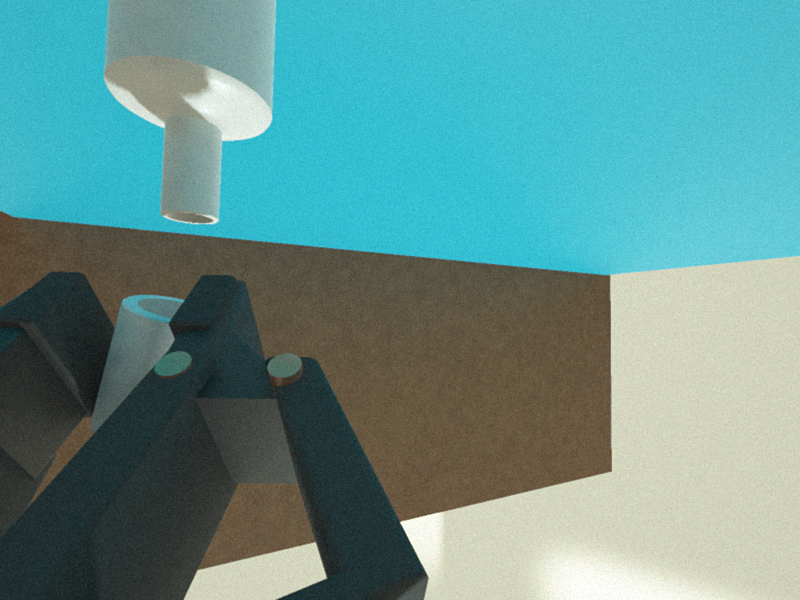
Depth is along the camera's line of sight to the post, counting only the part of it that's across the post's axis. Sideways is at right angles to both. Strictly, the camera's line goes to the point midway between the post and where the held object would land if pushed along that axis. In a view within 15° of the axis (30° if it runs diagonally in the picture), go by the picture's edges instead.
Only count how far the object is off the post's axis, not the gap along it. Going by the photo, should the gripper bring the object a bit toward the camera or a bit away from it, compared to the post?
A bit away from the camera, 5 mm.
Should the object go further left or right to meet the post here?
right
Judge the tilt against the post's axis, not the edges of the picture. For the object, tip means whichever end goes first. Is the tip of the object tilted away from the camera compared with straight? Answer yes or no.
no
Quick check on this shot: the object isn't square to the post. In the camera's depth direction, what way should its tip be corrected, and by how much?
Away from the camera, 17°
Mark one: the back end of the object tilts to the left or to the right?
left
